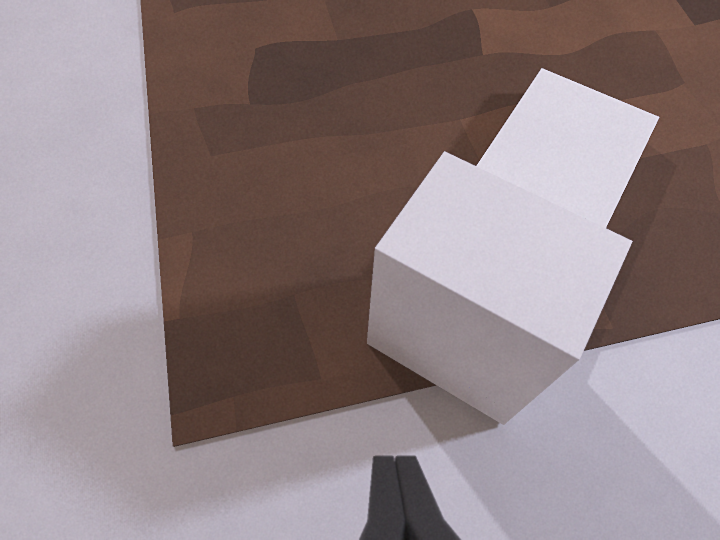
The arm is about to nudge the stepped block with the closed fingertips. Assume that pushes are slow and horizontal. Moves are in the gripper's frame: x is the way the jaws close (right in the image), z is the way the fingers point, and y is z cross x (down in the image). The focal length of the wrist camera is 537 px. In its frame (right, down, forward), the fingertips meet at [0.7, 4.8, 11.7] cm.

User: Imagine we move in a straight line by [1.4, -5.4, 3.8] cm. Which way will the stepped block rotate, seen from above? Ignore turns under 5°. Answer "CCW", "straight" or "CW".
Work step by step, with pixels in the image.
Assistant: The push goes from [394, 491] to [434, 234].
In the image, it goes mostly up.
The center of mass is at [507, 249]. Projected to the push's height, it's at [540, 186].
The push's line passes left of the center of mass.
Pushing up, left of the center of mass, turns it clockwise.
Answer: CW

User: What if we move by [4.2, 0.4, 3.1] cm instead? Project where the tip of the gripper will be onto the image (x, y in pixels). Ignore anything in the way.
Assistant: [536, 442]

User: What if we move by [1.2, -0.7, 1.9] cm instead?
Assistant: [437, 425]

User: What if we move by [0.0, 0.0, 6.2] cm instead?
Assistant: [378, 392]

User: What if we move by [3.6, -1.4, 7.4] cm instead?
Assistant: [478, 341]
